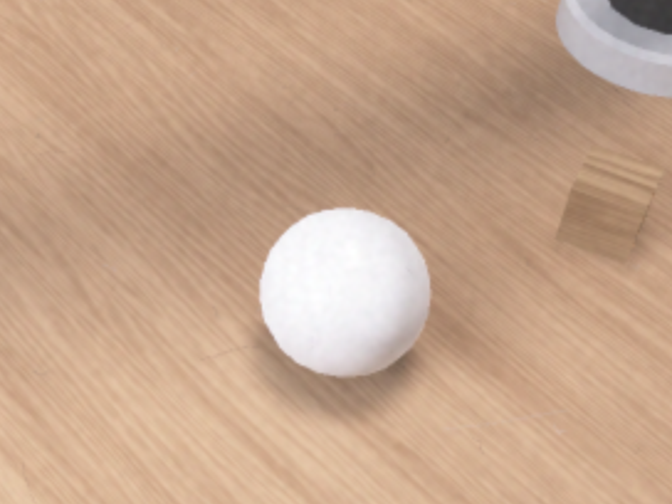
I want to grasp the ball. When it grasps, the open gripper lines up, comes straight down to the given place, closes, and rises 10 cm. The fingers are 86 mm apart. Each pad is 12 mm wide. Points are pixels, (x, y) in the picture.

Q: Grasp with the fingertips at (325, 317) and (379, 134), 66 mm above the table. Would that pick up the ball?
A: No
